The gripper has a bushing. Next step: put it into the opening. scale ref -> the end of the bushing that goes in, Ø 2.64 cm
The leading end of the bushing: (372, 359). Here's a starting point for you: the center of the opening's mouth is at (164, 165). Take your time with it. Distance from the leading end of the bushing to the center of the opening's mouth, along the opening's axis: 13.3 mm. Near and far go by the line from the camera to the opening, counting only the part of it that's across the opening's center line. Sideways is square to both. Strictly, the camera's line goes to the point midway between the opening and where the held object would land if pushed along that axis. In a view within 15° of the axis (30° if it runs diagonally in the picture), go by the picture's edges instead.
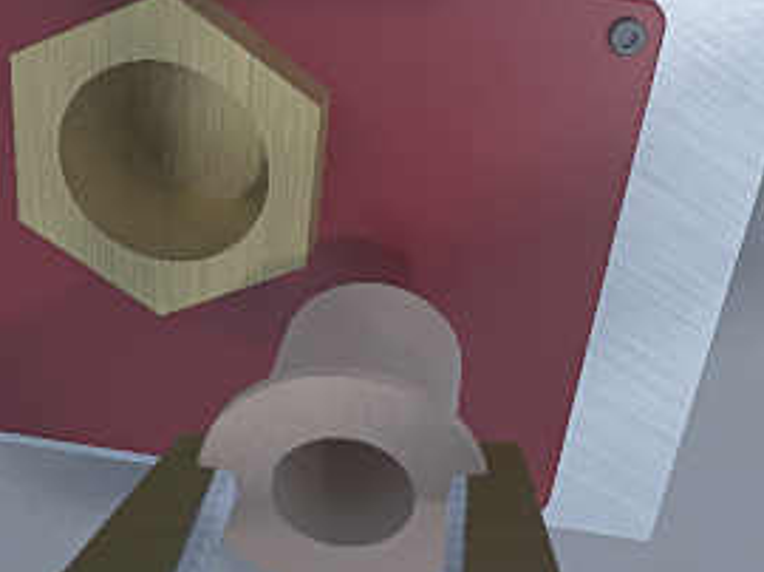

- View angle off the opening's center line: 27 deg
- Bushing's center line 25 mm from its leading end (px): (347, 474)
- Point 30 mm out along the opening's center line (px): (84, 245)
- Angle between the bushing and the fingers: 0 deg
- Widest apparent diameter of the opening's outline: 222 px
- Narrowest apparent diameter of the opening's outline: 188 px
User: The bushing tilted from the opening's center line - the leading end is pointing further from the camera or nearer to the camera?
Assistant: Nearer
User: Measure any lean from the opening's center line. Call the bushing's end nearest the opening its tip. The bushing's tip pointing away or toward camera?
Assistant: toward
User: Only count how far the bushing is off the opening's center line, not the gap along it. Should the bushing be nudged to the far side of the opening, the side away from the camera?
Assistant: No
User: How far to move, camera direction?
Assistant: 5 mm toward the camera.
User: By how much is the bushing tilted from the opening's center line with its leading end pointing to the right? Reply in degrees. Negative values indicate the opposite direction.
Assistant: -3
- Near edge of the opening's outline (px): (206, 75)
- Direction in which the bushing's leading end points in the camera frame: [0.04, -0.51, 0.86]
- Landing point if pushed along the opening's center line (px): (383, 317)
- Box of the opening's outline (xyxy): [59, 59, 269, 261]
